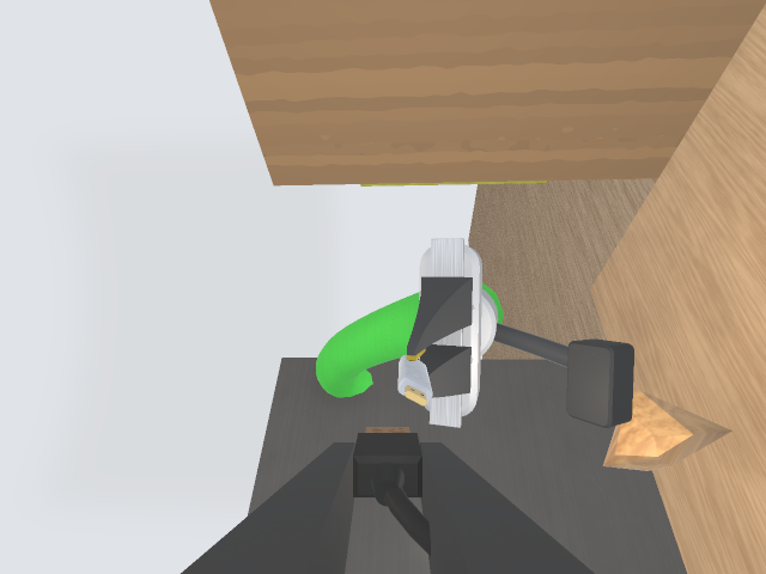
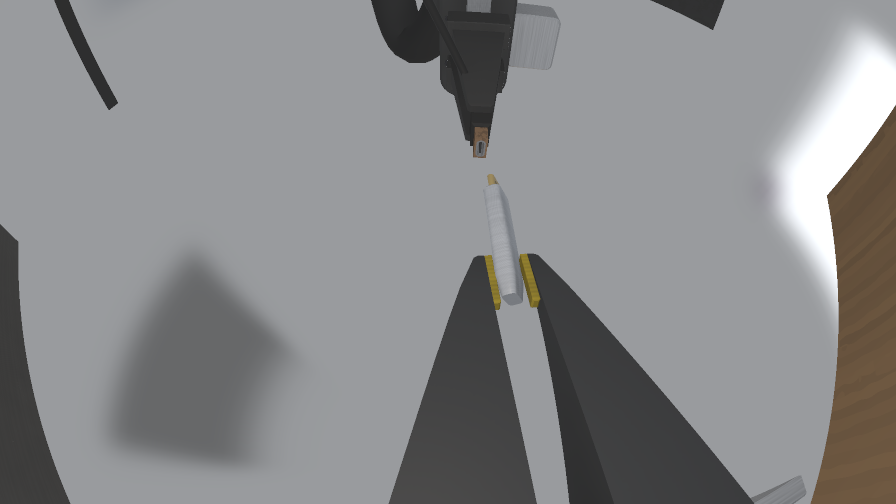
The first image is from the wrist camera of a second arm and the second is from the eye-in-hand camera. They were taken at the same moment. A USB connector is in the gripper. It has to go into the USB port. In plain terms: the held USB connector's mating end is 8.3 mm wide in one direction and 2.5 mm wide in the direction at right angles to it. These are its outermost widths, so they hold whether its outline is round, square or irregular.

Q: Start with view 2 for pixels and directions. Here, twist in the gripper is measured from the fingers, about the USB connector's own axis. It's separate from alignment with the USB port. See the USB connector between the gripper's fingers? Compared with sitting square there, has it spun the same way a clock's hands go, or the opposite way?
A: It has spun the opposite way to a clock's hands, by 27°.
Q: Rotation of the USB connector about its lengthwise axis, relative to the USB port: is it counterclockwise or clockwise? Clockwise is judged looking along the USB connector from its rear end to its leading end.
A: counterclockwise
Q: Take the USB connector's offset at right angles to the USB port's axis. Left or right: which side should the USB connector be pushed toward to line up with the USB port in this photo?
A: left
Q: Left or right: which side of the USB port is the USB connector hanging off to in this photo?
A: right
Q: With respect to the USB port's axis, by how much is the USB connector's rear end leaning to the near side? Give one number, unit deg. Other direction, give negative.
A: 1
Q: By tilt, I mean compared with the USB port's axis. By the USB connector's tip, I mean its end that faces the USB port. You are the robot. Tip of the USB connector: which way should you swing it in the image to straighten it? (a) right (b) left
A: a
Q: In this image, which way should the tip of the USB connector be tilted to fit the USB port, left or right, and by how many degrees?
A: Right, 5 degrees
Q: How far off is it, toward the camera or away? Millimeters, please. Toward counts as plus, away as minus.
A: +9.1 mm
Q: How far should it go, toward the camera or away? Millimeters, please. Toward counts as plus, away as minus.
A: -9.1 mm
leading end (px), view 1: [416, 398]
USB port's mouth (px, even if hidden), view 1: [387, 437]
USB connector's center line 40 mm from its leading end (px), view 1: [412, 367]
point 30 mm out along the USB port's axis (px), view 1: [387, 406]
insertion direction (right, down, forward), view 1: [0.00, 0.00, -1.00]
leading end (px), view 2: [493, 180]
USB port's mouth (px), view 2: [480, 148]
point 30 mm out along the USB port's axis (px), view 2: [481, 202]
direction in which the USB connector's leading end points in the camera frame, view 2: [-0.05, -0.85, 0.53]
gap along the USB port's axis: 26.8 mm
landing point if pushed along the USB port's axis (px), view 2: [490, 133]
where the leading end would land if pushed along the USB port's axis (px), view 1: [423, 424]
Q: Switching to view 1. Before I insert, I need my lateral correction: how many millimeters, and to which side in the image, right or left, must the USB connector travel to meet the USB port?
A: 10.0 mm, left
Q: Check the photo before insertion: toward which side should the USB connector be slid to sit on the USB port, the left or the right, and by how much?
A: The left, 10.0 mm
